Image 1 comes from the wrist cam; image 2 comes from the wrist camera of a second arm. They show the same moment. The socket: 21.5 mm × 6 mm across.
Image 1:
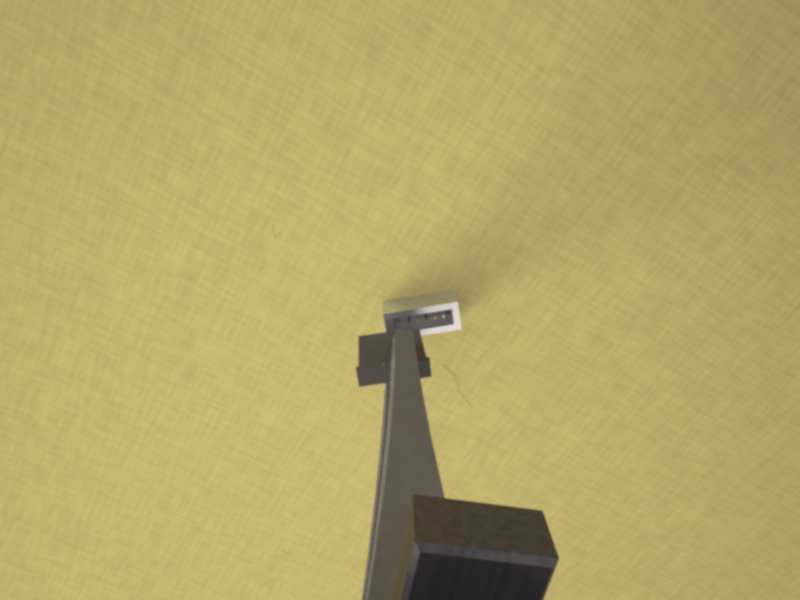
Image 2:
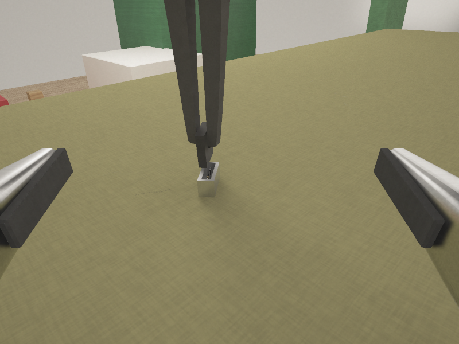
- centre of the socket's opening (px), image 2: [208, 170]
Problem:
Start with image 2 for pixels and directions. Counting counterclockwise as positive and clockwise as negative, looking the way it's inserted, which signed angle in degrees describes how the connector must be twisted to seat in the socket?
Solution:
3°
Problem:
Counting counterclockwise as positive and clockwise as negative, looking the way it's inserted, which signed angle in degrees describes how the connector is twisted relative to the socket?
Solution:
-3°
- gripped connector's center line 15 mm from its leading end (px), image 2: [204, 140]
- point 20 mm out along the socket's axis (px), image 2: [207, 142]
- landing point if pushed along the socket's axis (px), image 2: [206, 162]
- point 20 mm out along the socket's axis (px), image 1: [426, 348]
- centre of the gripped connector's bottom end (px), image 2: [206, 160]
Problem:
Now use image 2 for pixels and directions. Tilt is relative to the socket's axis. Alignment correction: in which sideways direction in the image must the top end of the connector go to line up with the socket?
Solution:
Right
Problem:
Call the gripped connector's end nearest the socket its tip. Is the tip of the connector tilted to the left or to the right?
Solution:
The tip is tilted to the right.
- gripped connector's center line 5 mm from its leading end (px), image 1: [390, 345]
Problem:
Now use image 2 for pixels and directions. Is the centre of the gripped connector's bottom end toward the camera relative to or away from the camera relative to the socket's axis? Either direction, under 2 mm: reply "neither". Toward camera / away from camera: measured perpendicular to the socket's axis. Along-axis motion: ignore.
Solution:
away
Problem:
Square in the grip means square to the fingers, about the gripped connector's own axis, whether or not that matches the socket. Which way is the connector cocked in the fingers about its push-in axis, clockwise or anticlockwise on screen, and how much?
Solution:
anticlockwise, 16°
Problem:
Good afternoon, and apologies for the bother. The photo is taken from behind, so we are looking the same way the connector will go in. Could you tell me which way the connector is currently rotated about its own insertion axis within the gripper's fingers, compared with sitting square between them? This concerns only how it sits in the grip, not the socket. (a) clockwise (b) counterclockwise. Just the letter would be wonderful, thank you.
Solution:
b
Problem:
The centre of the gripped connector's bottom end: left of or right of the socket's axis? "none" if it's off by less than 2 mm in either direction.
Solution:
none
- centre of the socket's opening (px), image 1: [422, 321]
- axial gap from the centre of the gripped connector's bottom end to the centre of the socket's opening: 1.5 mm
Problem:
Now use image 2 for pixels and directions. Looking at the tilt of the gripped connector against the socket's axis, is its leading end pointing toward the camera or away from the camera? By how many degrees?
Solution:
away, 3°
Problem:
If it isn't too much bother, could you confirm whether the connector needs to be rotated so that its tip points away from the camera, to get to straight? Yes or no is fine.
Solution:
No
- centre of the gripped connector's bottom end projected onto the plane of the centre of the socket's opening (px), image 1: [389, 336]
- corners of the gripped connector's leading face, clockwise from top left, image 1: [358, 335], [419, 327], [420, 341], [361, 349]
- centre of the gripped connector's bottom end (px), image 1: [389, 338]
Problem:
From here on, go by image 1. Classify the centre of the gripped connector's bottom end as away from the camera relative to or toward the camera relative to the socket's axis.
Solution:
away
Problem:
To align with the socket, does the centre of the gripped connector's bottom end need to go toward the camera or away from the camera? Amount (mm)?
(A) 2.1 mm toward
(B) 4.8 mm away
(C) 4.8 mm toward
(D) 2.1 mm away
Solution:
C
